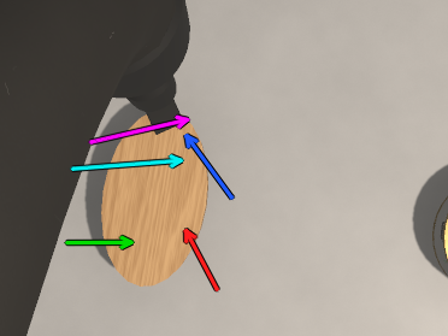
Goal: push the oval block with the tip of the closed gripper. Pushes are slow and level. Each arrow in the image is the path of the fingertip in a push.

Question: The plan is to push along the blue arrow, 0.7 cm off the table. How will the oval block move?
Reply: It slides, and turns counterclockwise by about 15° (seen from above).
